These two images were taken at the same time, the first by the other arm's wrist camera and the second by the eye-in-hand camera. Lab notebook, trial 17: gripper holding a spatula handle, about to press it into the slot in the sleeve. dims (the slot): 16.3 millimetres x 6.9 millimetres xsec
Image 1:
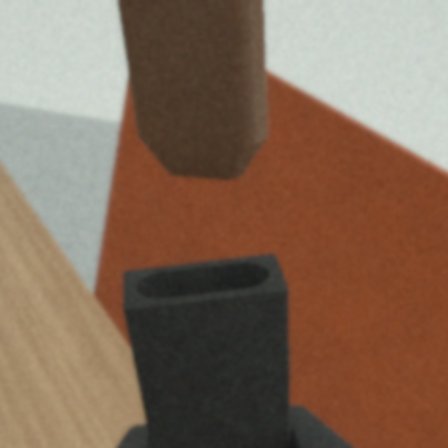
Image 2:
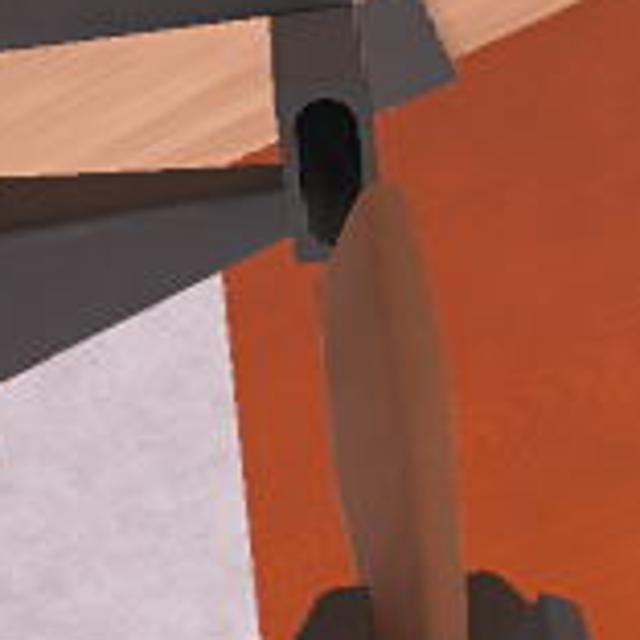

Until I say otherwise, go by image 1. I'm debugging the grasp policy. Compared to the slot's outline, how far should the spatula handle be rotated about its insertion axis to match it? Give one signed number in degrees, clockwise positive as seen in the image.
-30°
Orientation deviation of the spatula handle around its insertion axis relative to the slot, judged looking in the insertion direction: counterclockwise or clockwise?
clockwise
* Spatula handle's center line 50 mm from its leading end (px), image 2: (402, 511)
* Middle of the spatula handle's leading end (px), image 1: (205, 172)
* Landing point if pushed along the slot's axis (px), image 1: (214, 269)
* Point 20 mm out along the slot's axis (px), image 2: (341, 255)
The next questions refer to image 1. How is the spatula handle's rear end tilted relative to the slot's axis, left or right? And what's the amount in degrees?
0°
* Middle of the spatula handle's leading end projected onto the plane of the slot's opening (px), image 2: (354, 187)
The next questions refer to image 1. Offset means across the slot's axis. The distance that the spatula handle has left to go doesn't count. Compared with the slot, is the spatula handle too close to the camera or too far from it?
Too far
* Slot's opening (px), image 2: (331, 175)
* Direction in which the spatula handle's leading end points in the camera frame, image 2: [-0.12, -0.65, 0.75]
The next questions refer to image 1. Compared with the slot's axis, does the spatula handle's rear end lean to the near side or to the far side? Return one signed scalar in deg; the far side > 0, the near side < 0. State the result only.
0
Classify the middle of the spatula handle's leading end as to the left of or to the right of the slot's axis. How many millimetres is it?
Right, 2 mm
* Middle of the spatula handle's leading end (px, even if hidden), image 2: (361, 233)
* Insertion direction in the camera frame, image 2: [-0.12, -0.65, 0.75]
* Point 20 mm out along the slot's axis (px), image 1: (183, 100)
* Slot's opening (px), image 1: (202, 280)
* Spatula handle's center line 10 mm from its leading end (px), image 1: (195, 73)
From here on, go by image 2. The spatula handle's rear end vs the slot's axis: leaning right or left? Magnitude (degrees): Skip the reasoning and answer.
0°
